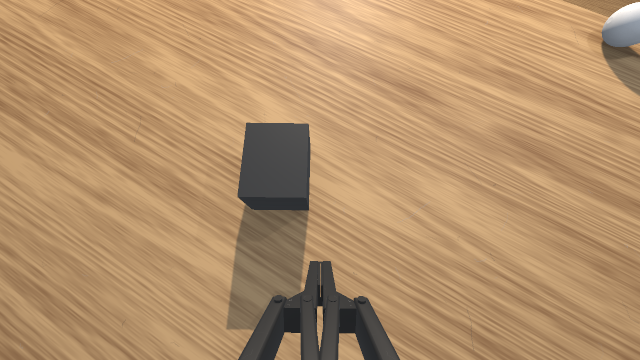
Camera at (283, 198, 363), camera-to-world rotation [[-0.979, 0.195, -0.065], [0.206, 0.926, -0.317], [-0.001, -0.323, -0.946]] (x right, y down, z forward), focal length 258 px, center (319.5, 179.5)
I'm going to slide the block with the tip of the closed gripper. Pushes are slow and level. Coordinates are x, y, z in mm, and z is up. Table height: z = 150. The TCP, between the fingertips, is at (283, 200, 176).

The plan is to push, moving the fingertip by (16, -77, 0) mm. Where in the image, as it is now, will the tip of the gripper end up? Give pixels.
(279, 172)

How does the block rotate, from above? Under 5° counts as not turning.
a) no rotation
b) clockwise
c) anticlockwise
a

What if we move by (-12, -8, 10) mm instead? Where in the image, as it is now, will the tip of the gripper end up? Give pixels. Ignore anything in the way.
(335, 254)

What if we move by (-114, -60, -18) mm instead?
(436, 168)

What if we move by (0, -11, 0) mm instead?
(317, 255)

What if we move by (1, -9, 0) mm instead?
(316, 258)

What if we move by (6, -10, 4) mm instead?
(308, 258)

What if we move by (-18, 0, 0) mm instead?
(345, 265)
